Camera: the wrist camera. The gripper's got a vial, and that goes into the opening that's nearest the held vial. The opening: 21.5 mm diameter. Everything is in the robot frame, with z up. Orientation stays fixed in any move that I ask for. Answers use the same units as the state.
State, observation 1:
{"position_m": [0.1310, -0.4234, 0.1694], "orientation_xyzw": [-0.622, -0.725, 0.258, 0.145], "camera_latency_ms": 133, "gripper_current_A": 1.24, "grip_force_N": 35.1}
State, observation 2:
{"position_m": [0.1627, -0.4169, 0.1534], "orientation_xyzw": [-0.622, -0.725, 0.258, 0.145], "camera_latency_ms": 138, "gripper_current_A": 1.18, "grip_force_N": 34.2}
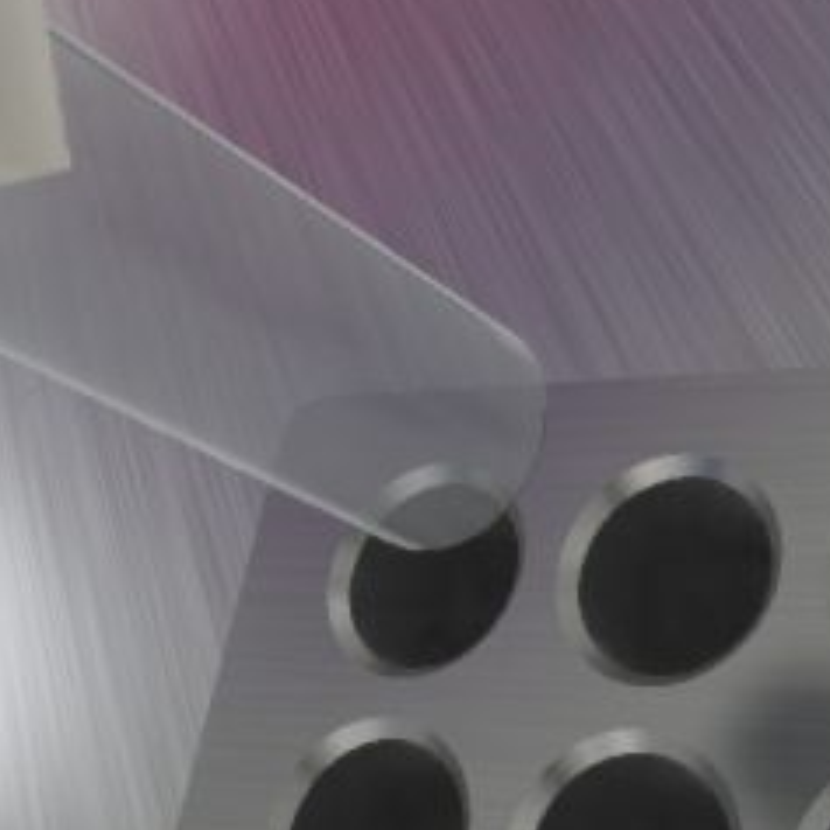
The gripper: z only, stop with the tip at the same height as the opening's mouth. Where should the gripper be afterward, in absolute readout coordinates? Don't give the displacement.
[0.1627, -0.4169, 0.1135]

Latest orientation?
[-0.622, -0.725, 0.258, 0.145]

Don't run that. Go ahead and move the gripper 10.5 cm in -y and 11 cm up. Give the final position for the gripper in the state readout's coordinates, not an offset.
[0.1627, -0.5219, 0.2634]
